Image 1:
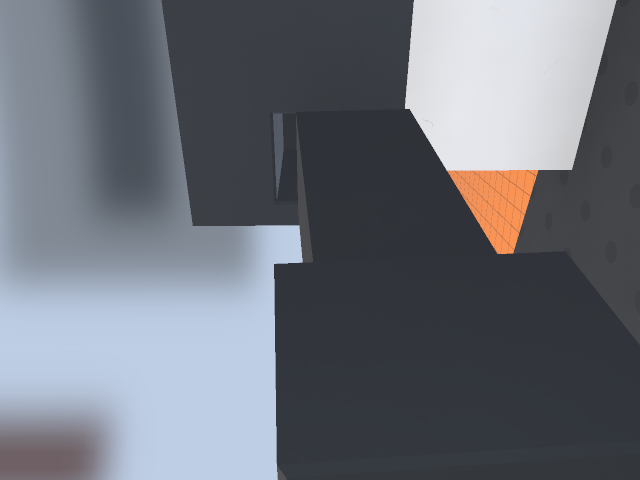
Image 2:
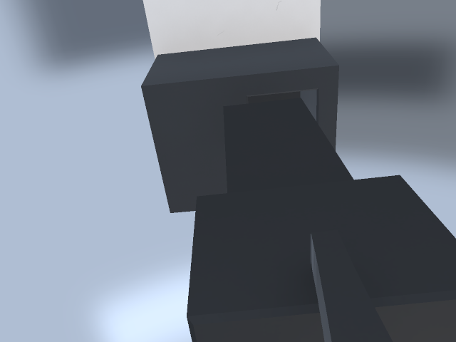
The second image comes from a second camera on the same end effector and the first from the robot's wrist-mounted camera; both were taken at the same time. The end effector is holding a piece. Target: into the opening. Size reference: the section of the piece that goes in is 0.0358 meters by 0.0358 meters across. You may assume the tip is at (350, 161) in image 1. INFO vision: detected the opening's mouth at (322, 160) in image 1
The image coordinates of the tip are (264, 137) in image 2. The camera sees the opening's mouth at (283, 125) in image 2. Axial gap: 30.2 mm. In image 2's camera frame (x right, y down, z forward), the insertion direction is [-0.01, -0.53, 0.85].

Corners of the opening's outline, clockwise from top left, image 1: (272, 114), (371, 114), (367, 201), (276, 202)
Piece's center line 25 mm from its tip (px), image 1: (361, 197)
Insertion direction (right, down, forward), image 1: [-0.01, -0.53, 0.85]
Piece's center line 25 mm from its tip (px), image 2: (270, 159)
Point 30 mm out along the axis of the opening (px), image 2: (291, 151)
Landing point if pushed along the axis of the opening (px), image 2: (259, 112)
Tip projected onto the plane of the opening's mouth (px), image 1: (346, 129)
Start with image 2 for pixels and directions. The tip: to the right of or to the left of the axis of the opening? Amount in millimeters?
11.0 mm left
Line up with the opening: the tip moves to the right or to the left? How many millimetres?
11.0 mm right
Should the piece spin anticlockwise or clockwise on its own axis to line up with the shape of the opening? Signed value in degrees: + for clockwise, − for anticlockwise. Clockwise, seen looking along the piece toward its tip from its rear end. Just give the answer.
0
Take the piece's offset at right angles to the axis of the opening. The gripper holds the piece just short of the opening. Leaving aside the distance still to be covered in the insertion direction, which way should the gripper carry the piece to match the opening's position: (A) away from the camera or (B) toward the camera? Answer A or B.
A
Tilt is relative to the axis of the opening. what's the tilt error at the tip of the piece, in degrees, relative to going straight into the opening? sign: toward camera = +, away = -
-4°
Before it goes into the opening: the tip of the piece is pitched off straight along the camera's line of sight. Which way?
Away from the lens
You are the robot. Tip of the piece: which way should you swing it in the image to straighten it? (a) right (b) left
a
